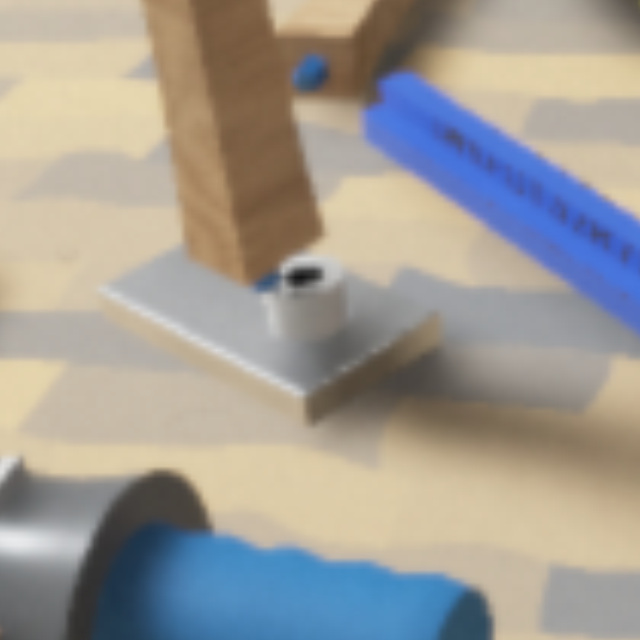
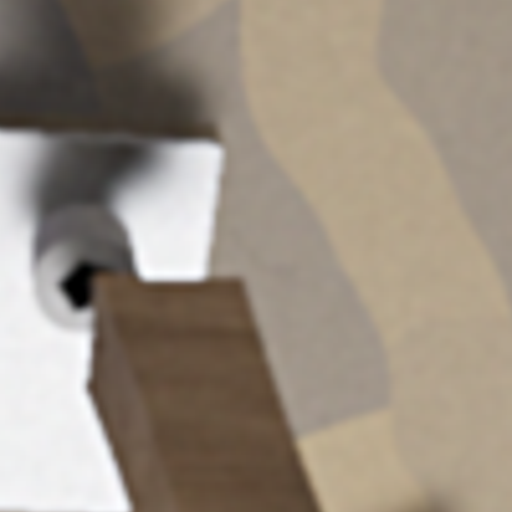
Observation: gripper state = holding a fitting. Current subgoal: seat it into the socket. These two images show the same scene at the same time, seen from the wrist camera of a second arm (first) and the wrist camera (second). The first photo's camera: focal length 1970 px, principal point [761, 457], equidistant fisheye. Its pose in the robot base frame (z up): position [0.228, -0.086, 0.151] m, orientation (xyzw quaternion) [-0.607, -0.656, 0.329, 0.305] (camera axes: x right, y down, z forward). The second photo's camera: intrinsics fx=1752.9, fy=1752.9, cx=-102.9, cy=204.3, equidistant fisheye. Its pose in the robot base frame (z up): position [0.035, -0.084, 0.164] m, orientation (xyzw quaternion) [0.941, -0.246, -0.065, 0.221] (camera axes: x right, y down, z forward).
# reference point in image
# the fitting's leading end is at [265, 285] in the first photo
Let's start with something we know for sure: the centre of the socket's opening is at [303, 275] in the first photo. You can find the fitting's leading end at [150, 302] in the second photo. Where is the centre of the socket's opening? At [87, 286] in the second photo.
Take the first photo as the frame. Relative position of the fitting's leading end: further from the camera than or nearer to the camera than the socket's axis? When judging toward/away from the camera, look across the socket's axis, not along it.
Nearer

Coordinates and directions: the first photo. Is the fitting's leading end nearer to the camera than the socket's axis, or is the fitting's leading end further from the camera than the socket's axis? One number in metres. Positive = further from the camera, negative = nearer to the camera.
-0.003

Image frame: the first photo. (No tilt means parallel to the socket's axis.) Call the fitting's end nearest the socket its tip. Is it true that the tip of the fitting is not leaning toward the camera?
Yes

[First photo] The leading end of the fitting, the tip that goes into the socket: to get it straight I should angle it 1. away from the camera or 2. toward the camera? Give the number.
2

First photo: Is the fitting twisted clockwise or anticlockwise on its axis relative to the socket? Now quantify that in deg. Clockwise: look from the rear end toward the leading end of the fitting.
0°

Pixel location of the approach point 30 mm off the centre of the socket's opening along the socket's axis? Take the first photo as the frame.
[275, 78]

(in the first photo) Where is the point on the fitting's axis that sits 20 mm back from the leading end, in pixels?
[237, 158]

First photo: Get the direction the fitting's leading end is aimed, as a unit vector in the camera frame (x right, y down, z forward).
[0.04, 0.77, 0.64]

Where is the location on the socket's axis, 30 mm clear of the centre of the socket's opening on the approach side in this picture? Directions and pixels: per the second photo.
[116, 460]

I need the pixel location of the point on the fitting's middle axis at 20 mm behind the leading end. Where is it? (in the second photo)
[189, 414]

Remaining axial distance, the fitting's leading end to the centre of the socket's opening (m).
0.001 m

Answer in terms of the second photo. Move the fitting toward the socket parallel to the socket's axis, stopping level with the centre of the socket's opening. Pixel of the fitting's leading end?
[149, 295]

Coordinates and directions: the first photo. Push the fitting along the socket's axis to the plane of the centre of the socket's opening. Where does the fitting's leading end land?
[266, 294]

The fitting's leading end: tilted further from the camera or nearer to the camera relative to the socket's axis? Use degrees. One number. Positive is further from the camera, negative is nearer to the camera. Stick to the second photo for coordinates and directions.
-1
